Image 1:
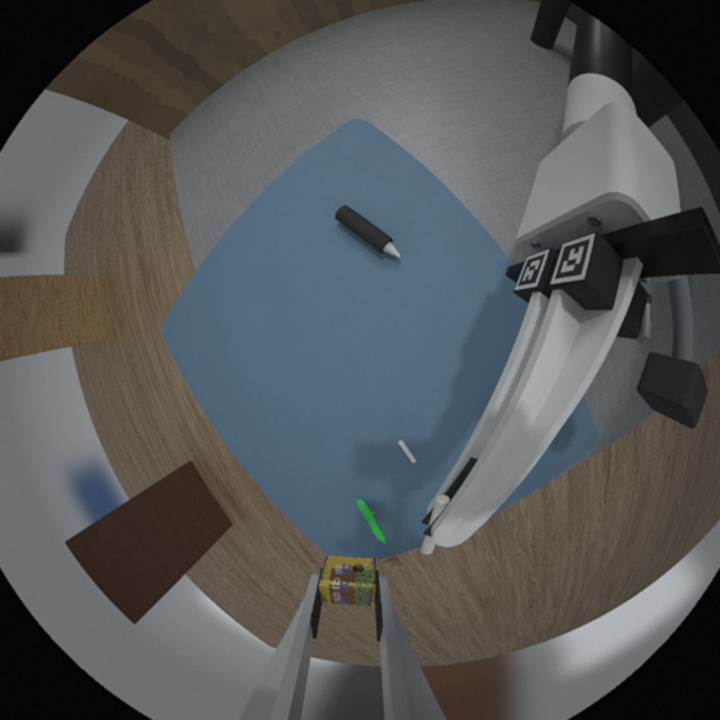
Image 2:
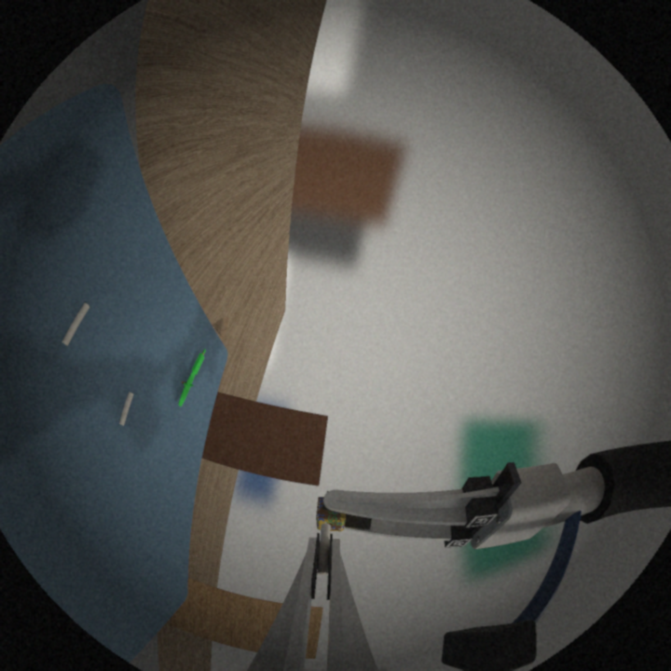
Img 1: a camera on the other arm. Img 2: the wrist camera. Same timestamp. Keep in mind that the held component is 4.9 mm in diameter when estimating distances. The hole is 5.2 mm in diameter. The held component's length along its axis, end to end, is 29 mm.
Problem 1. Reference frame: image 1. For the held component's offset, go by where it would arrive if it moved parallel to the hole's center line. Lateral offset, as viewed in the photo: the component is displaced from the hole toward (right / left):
Right
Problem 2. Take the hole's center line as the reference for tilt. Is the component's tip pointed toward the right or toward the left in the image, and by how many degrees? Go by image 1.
Toward the left, 3°
